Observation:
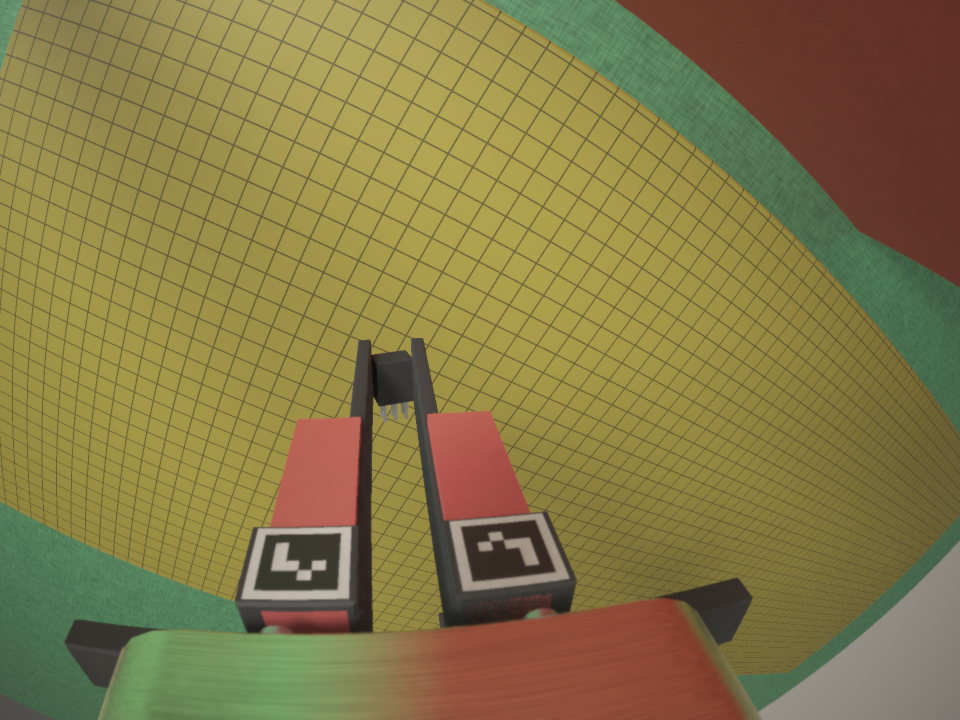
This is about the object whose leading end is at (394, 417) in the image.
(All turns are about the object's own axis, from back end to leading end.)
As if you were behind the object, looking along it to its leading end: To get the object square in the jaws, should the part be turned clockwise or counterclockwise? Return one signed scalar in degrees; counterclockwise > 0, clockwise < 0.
-14.7
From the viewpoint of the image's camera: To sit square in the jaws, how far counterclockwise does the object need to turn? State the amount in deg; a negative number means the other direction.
-14.7
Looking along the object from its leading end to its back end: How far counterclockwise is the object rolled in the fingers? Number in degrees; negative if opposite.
-14.7
